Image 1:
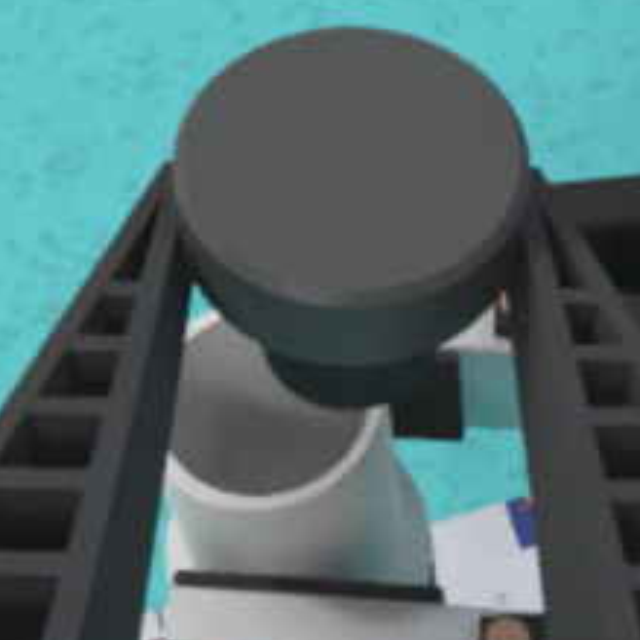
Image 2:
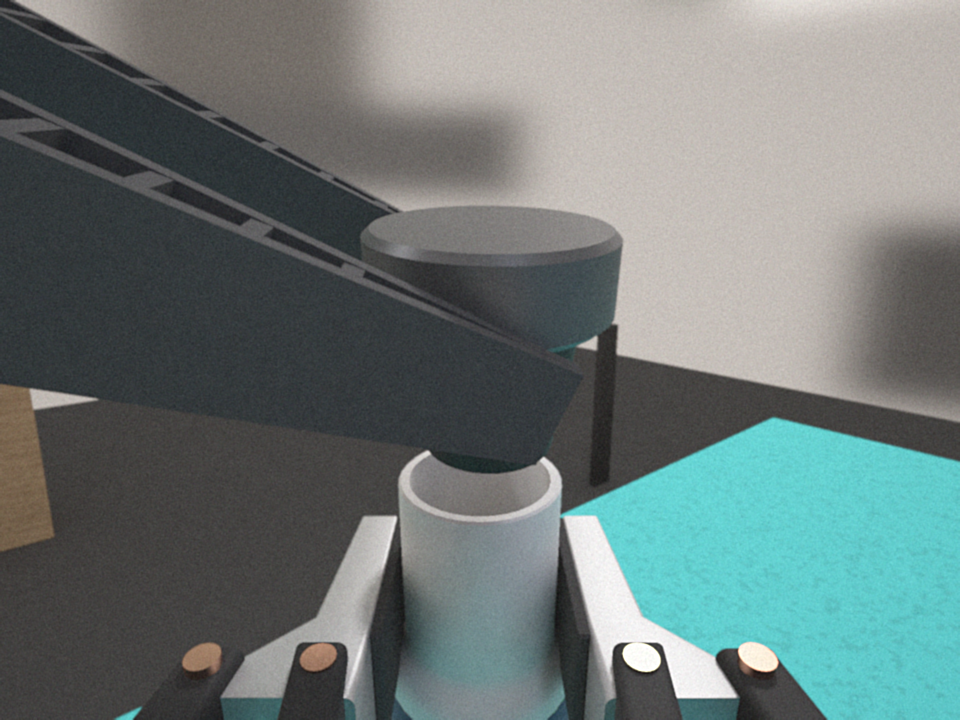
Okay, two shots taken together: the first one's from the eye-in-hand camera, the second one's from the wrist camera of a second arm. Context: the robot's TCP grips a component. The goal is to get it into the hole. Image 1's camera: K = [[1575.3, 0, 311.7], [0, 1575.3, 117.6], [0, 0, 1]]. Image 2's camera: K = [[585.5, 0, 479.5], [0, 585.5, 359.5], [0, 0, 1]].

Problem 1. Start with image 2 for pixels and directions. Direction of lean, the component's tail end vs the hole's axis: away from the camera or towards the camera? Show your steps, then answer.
If it were straight, the component would be seen about 64° from end-on
It's seen about 59° from end-on
Its tail end leans 64 - 59 = 5° towards the camera, so its leading end points away from the camera
Final answer: Towards
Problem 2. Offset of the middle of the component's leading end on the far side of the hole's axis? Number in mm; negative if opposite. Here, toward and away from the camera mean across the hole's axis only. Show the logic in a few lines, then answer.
Image 2: leading end at (487, 437), hole at (480, 476)
Image 1: leading end at (348, 333), hole at (263, 397)
Let g be the gap along the axis, d the offset away from image 2's camera, and s the offset to the right in image 2
s ≈ 1.2 mm
In image 2 it looks 5.4 mm out along the axis: 0.87 g + 0.5 d = 5.4
In image 1 it looks 10.1 mm across the axis (right is positive): -0.94 d + 0.34 s = 10.1
Solving: g = 12.1 mm, d = -10.3 mm
Final answer: -10.3
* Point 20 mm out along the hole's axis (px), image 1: (239, 297)
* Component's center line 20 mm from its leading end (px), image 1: (350, 218)
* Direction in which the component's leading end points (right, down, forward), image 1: [0.01, 0.64, 0.77]
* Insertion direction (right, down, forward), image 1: [0.10, 0.64, 0.76]
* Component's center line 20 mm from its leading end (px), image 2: (490, 305)
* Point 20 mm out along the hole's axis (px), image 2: (480, 363)
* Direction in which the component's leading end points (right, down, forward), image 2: [-0.01, 0.91, 0.40]
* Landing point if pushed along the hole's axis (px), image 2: (487, 510)
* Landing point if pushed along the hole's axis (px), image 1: (357, 393)
